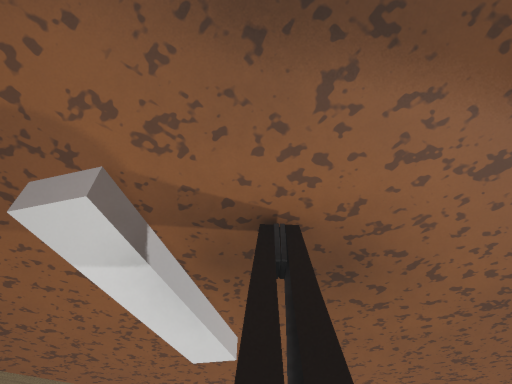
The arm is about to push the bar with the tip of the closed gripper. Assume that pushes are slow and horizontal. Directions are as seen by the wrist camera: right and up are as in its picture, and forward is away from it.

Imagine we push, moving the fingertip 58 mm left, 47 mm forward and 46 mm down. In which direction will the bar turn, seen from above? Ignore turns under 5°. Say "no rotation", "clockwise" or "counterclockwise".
clockwise

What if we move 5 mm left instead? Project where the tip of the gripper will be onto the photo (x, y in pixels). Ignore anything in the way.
(266, 232)

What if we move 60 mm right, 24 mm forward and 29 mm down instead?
(398, 286)

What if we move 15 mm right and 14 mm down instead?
(313, 266)

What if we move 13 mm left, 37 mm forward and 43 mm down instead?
(247, 305)
